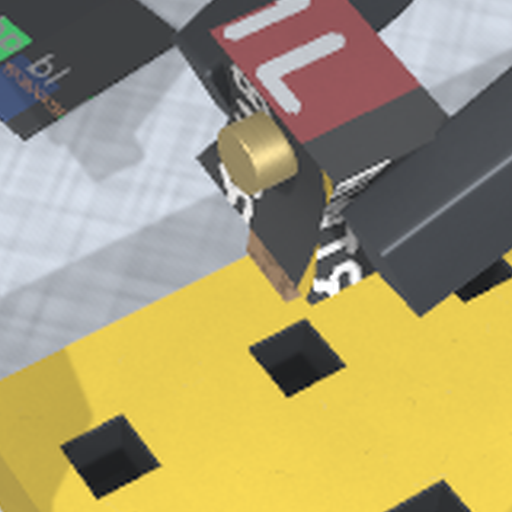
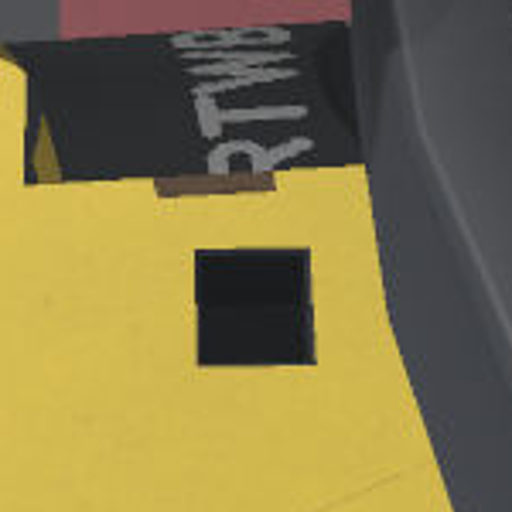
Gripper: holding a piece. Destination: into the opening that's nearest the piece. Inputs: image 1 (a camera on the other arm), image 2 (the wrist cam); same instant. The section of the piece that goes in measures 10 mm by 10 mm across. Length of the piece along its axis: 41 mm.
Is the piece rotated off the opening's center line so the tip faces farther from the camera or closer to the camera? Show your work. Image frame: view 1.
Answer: Tip at (294, 264)
30 mm back along its center line: (320, 135)
If it were straight, that would be at (307, 118)
The difference has a component of 14.5 px closer to the camera
At about 5.7 px/mm, that's 14.5 / 5.7 = 2.5 mm
Its top leans asin(2.5 / 30) = 5° that way, so its tip points farther from the camera
Answer: farther
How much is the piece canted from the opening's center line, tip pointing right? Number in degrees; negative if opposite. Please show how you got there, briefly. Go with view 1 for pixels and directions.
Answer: Tip at (294, 264)
30 mm back along its center line: (320, 135)
If it were straight, that would be at (307, 118)
The difference has a component of 15.2 px right
At about 7.82 px/mm, that's 15.2 / 7.82 = 1.9 mm
Its top leans asin(1.9 / 30) = 4° that way, so its tip points left
Answer: -4
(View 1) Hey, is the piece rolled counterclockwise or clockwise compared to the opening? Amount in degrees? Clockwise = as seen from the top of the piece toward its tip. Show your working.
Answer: Across its tip, its midline runs from (267, 278) to (322, 250)
Matched to the opening, that would run from (267, 278) to (322, 250)
So it's rolled about 0°
Answer: 0°
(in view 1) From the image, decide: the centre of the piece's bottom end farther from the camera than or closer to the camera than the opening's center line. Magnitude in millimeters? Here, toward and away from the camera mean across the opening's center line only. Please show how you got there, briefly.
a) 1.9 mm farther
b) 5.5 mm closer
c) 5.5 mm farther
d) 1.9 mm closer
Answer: View 1: tip at (294, 264), opening at (296, 357)
View 2: tip at (215, 140), opening at (254, 306)
Let g be the gap along the axis, d the offset away from view 1's camera, and s the offset to the right in view 1
s ≈ -1.5 mm
In view 1 it looks 13.1 mm out along the axis: 0.59 g + 0.81 d = 13.1
In view 2 it looks 13.4 mm out along the axis: 0.31 g - 0.55 d - 0.77 s = 13.4
Solving: g = 29.7 mm, d = -5.5 mm
Answer: b
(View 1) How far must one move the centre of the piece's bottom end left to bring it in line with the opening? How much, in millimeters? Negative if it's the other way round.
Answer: -1.5
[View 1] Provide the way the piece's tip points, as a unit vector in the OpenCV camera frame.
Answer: [-0.04, 0.54, 0.84]
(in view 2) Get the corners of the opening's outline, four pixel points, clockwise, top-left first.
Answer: (199, 253), (305, 252), (311, 360), (202, 361)
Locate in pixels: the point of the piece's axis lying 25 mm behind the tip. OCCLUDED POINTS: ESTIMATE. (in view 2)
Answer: (178, 15)
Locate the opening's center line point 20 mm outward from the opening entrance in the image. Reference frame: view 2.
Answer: (255, 231)
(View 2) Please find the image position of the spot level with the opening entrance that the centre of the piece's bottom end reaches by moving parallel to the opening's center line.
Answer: (218, 260)
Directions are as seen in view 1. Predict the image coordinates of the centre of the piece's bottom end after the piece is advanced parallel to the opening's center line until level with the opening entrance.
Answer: (284, 384)
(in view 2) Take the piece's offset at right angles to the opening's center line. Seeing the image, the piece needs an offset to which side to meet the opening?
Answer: The right
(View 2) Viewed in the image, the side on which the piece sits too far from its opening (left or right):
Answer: Left
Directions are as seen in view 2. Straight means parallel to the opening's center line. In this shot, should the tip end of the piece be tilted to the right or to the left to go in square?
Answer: It should be tilted to the left.
